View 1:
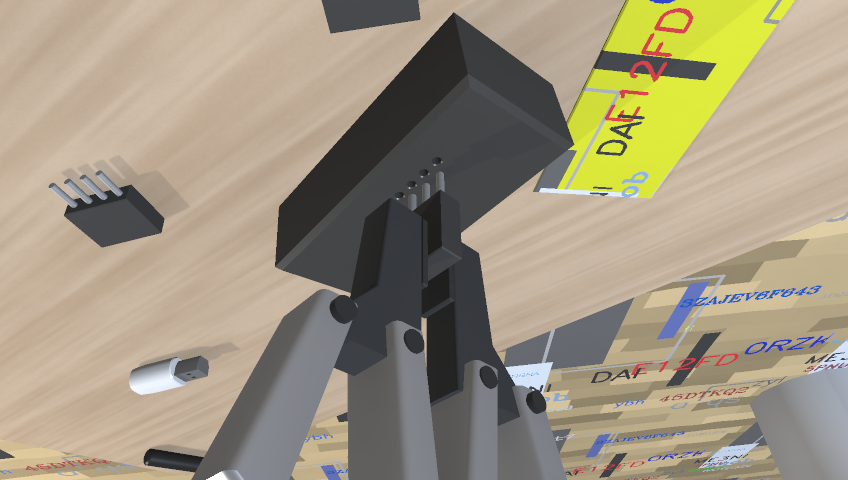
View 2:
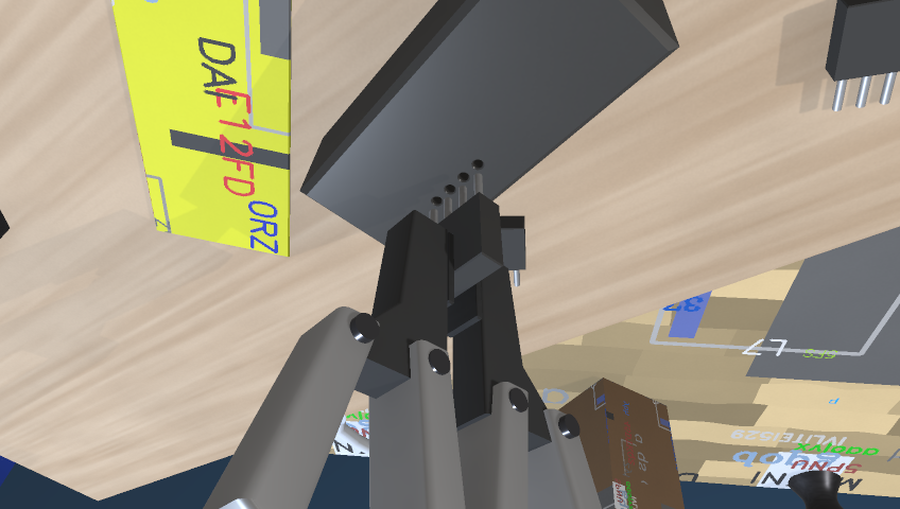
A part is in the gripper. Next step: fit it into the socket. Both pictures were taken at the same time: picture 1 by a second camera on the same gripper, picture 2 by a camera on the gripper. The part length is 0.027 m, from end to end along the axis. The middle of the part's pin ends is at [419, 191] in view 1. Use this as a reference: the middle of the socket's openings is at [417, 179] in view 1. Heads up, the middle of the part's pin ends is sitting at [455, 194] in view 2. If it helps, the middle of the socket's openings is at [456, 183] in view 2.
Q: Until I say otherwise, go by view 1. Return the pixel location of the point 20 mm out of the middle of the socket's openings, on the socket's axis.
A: [425, 241]
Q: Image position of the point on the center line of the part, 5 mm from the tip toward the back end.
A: [419, 205]
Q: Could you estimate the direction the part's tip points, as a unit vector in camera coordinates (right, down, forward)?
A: [0.00, -0.75, 0.66]
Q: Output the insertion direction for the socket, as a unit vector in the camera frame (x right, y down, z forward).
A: [-0.10, -0.79, 0.60]
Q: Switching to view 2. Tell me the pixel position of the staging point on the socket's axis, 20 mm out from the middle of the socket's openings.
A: [448, 239]
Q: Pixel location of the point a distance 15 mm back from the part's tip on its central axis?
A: [455, 241]
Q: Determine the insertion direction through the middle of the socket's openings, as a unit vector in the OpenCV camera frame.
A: [0.10, -0.69, 0.71]
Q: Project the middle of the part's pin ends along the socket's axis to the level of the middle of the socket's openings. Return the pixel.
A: [456, 183]
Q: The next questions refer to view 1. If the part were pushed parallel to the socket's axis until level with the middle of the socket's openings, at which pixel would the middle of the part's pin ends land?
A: [417, 179]
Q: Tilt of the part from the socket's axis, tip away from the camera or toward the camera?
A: Away
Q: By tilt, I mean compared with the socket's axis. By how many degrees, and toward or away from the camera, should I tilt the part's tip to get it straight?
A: 5 degrees, toward the camera.
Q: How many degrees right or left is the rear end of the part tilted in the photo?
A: 5° left.
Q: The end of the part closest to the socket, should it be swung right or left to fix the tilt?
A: It should be swung left.
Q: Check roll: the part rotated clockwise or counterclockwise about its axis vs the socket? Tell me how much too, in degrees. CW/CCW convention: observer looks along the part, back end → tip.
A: 3° clockwise
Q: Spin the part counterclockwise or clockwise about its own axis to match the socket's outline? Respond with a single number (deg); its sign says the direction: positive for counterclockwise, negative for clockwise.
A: +3
